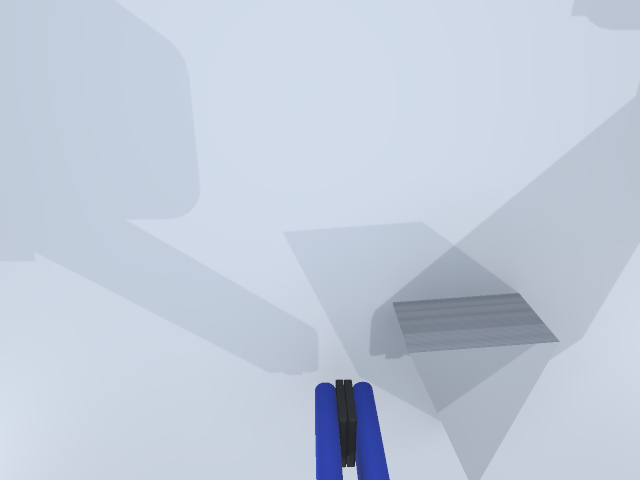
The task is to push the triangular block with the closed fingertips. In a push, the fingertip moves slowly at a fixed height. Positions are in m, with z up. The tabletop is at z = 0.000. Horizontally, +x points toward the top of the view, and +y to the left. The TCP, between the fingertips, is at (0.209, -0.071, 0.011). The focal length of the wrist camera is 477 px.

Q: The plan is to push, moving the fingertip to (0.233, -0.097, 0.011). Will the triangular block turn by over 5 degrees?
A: Yes

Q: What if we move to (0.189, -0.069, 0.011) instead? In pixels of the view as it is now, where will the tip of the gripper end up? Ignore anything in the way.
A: (334, 451)
